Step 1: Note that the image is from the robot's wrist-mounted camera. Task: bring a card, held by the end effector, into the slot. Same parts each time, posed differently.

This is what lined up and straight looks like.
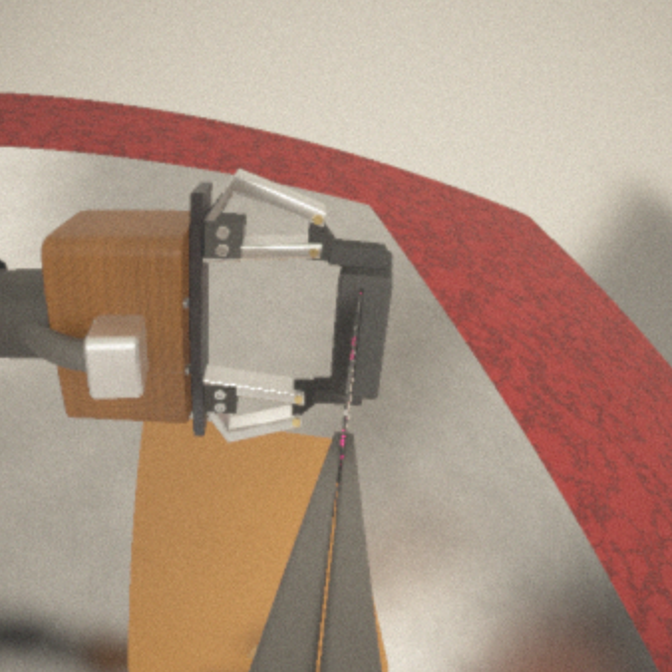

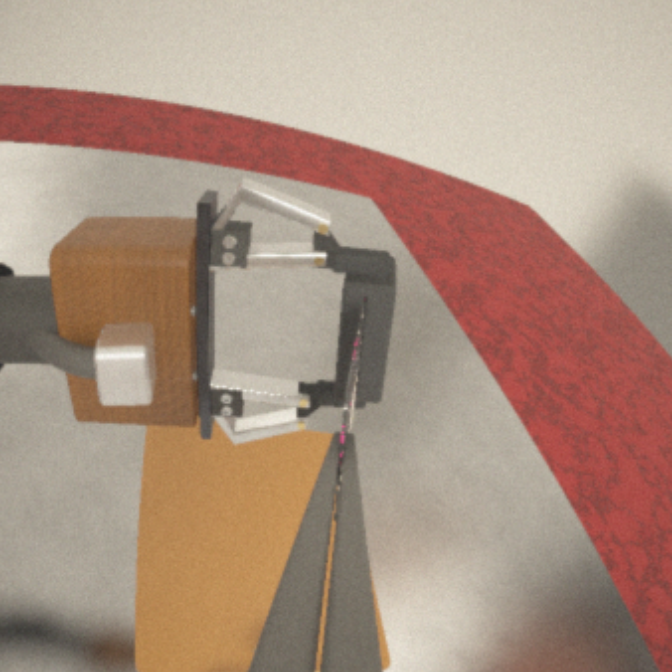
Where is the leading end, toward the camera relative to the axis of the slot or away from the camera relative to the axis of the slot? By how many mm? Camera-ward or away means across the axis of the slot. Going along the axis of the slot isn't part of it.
0.1 mm toward

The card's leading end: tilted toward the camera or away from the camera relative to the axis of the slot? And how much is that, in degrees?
5 degrees away

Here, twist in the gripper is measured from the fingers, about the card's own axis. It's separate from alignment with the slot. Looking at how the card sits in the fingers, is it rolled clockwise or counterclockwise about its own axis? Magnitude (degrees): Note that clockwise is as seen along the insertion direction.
0 degrees

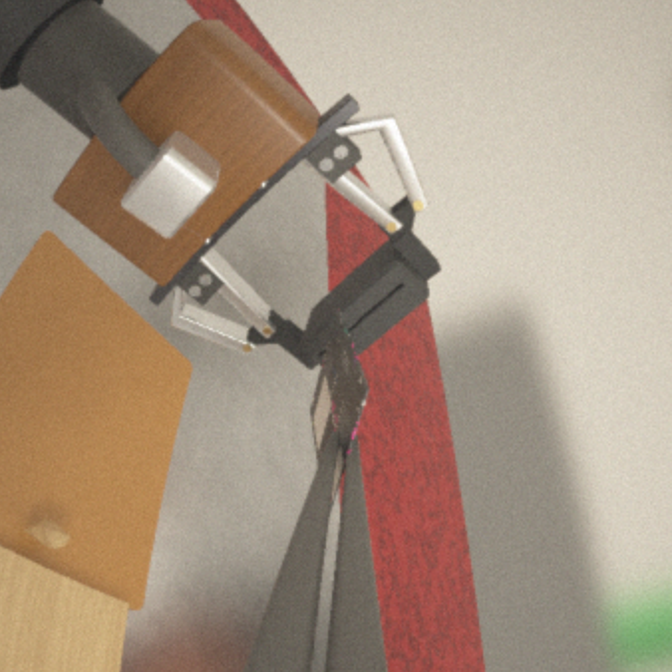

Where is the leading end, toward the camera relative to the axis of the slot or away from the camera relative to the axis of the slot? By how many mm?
19.8 mm away

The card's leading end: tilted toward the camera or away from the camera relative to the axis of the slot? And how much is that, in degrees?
8 degrees away

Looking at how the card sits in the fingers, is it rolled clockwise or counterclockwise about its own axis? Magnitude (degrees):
10 degrees clockwise

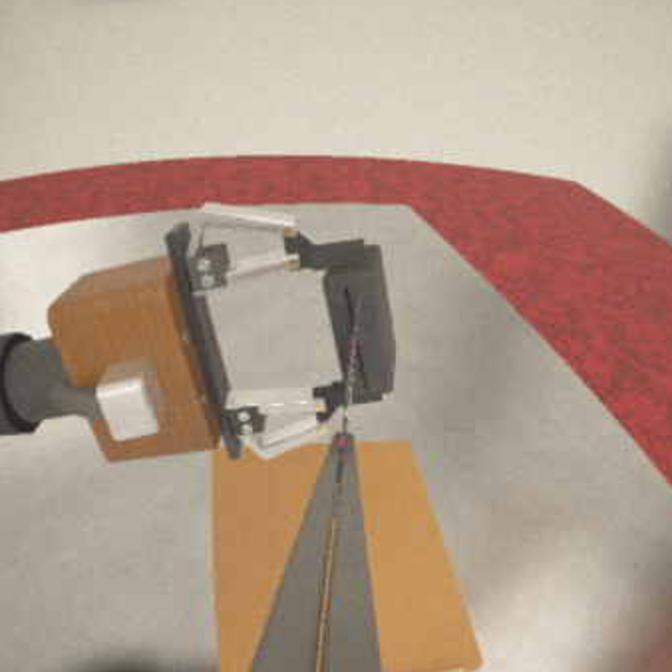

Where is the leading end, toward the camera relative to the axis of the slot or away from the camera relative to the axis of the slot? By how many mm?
0.0 mm

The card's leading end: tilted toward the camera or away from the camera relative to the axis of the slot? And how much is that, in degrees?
1 degree away

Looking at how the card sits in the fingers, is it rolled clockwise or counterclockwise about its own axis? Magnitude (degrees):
0 degrees

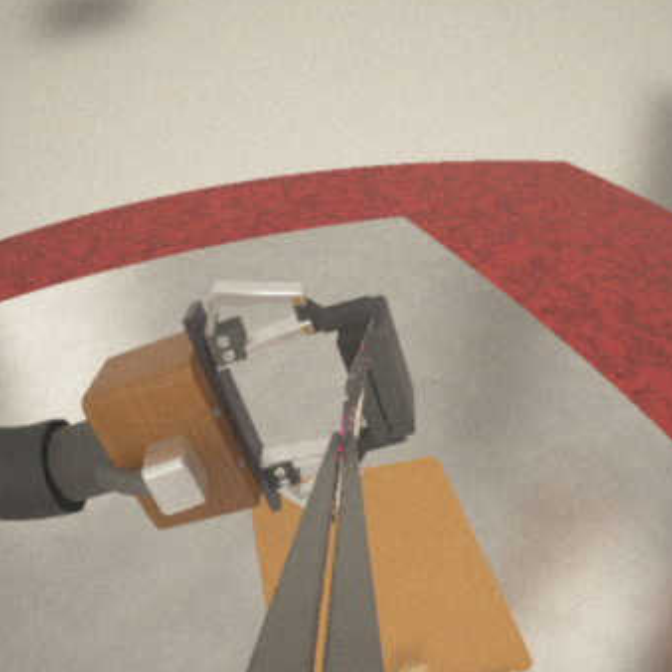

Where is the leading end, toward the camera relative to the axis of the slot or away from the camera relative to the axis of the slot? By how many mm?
14.5 mm toward

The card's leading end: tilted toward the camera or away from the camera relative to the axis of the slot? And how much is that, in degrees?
12 degrees away

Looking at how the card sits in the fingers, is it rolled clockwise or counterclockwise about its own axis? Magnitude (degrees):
0 degrees

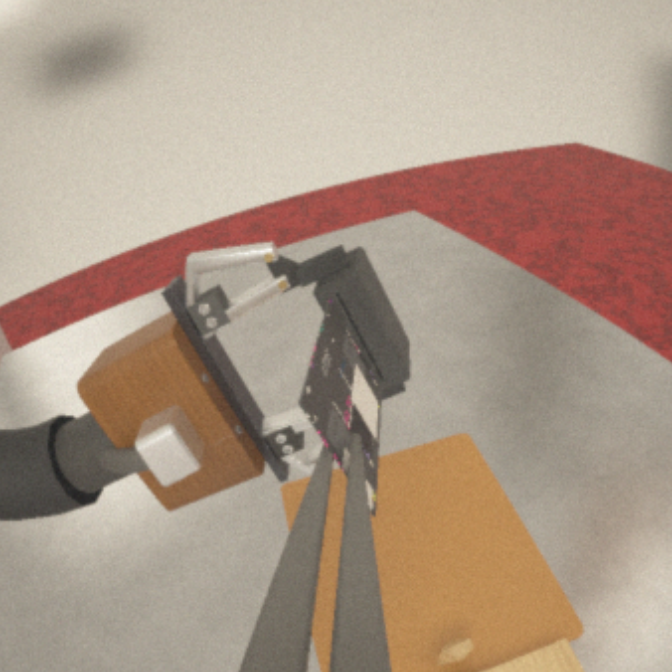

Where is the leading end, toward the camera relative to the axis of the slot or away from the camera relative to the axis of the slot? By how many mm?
2.9 mm toward

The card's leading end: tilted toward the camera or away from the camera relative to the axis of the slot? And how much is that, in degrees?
0 degrees

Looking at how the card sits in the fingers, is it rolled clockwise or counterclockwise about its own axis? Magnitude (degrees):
32 degrees counterclockwise

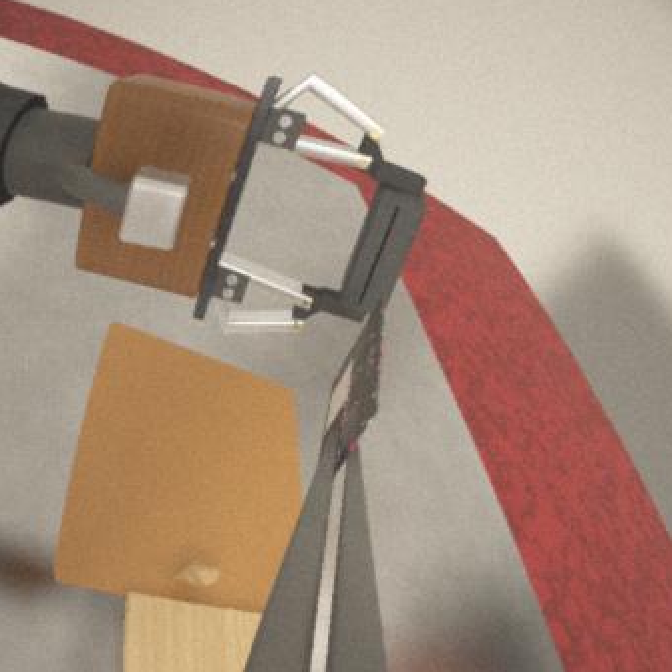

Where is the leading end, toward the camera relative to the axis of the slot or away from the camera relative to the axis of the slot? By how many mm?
30.5 mm away

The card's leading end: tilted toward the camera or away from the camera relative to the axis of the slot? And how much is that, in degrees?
2 degrees toward

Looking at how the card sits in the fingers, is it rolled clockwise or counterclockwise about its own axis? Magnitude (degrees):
21 degrees clockwise

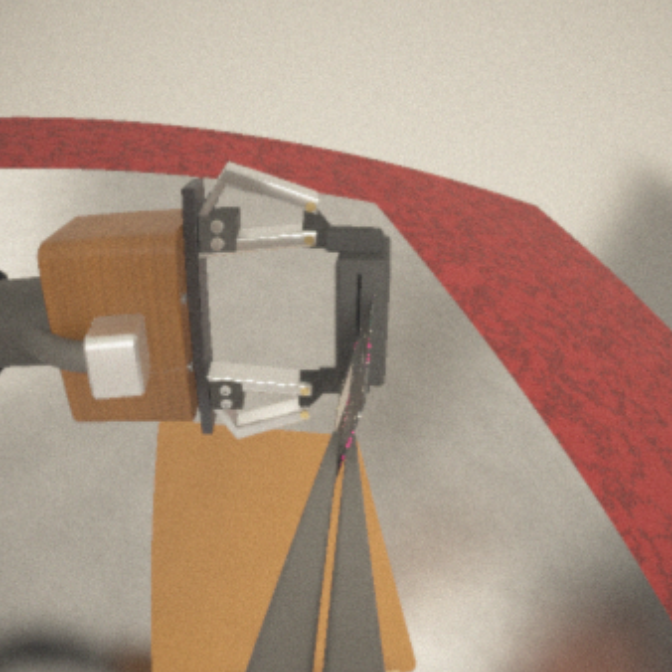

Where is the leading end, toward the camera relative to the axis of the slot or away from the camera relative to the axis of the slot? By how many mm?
7.2 mm away

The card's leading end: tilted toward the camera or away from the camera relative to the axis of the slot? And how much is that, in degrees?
0 degrees

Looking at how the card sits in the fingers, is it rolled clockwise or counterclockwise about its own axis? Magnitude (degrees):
12 degrees clockwise
